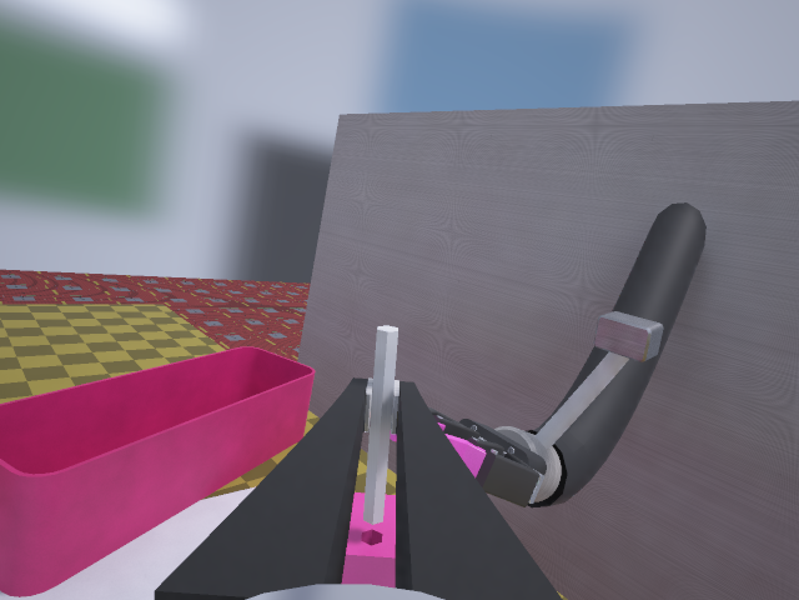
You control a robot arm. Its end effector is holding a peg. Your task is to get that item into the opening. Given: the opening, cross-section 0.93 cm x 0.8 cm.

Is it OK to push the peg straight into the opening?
Yes. It's lined up and straight, so slide it straight in.
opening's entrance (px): x=371, y=537
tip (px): x=373, y=517
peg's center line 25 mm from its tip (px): x=377, y=456
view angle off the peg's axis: 55°
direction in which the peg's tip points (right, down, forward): [-0.08, 0.99, 0.15]
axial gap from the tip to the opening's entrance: 8.2 mm
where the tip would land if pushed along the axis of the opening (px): x=371, y=537
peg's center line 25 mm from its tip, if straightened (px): x=377, y=456
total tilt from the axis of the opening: 0°
